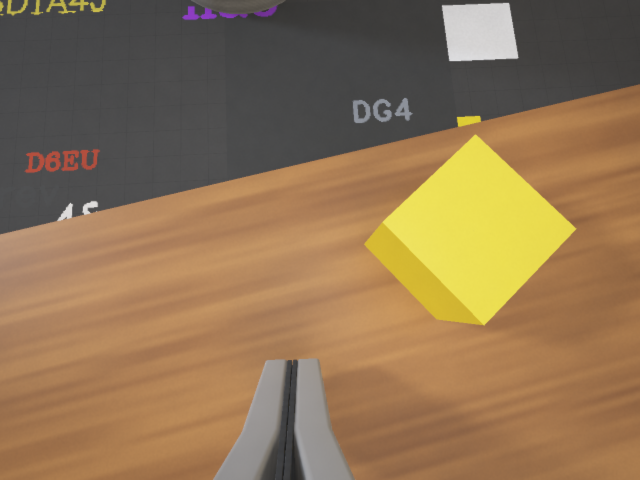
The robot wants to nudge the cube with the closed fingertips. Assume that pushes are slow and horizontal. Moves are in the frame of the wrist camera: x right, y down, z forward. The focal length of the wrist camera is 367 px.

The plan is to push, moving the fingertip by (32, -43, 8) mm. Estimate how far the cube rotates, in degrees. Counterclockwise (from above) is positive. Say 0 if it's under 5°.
-33

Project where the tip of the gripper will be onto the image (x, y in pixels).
(406, 231)

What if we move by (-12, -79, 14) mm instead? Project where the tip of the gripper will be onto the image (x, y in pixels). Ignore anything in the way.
(257, 115)

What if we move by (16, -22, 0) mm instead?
(352, 309)

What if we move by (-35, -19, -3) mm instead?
(160, 324)

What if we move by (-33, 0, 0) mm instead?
(168, 391)
